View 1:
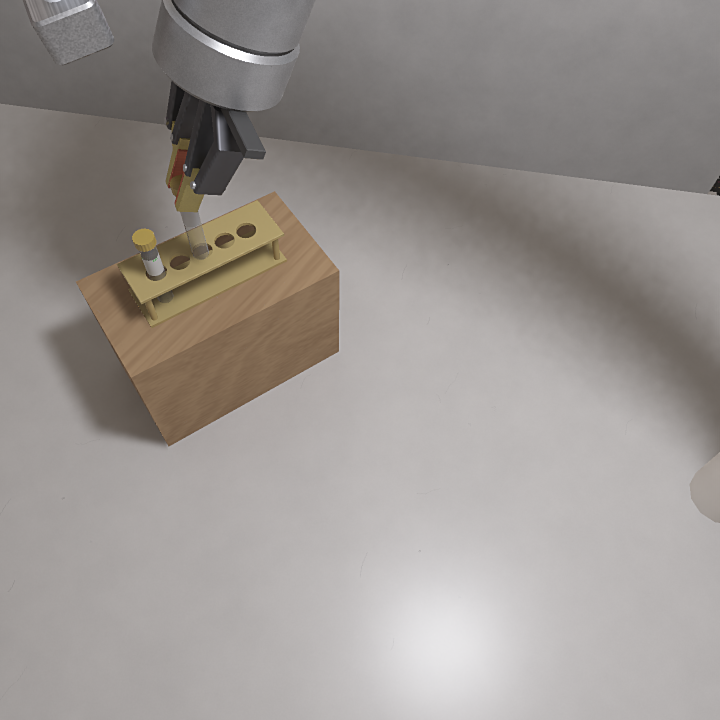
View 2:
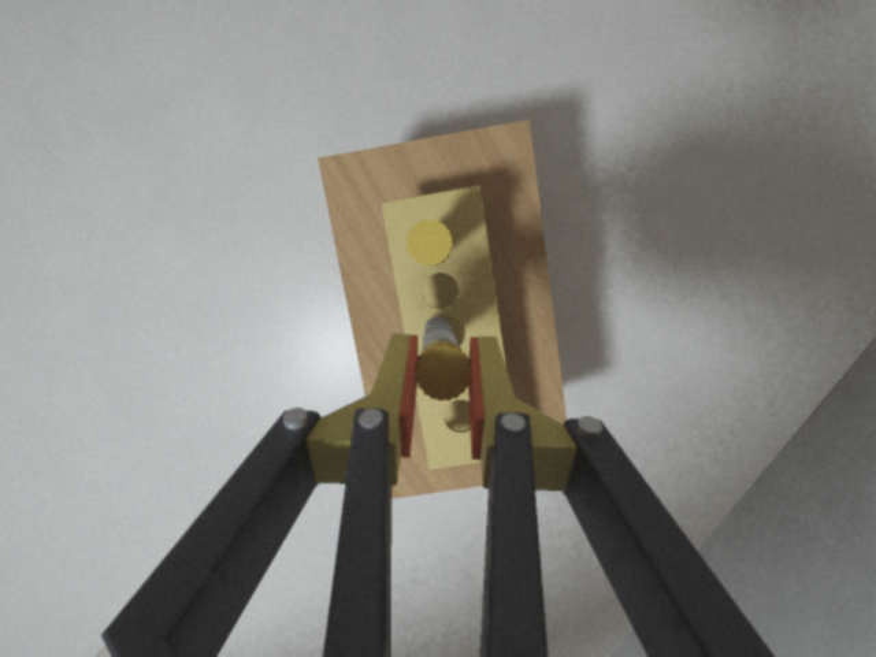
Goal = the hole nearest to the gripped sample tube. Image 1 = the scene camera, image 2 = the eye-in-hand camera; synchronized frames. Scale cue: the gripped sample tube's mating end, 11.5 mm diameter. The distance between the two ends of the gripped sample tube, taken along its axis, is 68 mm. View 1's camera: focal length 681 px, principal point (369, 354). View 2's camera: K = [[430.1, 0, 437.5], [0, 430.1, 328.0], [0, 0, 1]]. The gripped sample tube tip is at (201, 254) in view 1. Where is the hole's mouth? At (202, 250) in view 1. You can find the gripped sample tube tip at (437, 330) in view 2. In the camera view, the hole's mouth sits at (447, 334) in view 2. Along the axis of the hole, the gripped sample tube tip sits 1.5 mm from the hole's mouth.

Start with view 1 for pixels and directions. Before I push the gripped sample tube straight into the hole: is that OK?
No. Swing the gripped sample tube's back end 2 deg closer to the camera, pivoting on its tip. Shift the gripped sample tube 1.4 mm right and 4.1 mm farther from the camera. Then guide it straight in.
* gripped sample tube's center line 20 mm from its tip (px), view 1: (195, 235)
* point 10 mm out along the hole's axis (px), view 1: (199, 241)
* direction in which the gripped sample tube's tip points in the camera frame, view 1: [-0.02, 0.54, 0.84]
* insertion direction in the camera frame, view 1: [-0.04, 0.51, 0.86]
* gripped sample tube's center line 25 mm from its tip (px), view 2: (439, 341)
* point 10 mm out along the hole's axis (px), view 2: (447, 338)
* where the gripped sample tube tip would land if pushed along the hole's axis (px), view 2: (437, 329)
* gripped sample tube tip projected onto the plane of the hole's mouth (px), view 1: (201, 255)
